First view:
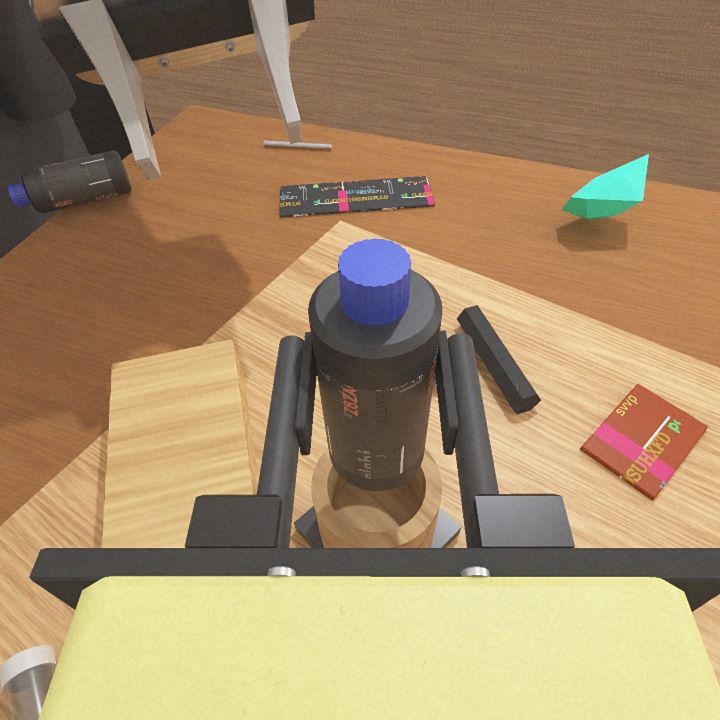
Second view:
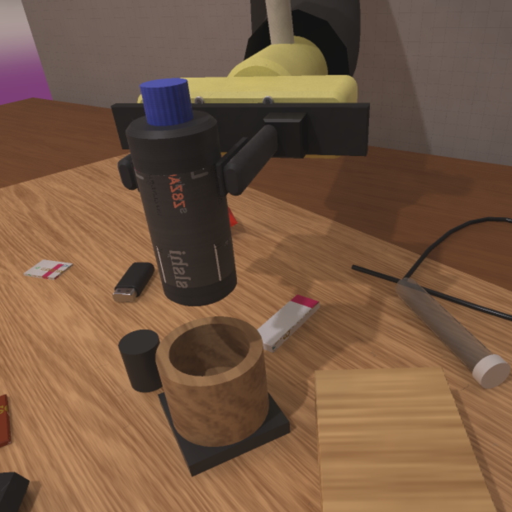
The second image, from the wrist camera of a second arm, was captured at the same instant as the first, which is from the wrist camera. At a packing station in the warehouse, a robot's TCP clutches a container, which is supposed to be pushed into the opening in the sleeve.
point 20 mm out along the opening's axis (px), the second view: (203, 314)
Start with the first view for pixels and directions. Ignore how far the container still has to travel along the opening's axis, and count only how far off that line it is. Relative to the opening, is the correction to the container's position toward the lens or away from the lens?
Away from the lens
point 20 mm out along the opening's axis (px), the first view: (376, 458)
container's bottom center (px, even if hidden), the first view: (376, 449)
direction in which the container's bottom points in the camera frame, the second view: [0.06, 0.81, 0.59]
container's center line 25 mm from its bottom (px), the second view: (191, 237)
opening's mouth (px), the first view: (376, 483)
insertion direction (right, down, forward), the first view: [0.03, 0.63, 0.77]
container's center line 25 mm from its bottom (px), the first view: (376, 408)
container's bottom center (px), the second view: (201, 288)
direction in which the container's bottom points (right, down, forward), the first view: [0.03, 0.63, 0.77]
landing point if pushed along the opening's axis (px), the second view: (211, 343)
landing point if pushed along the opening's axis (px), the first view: (377, 491)
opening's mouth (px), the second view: (209, 348)
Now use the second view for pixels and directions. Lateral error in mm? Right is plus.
1.4 mm
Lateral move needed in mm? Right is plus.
-1.4 mm
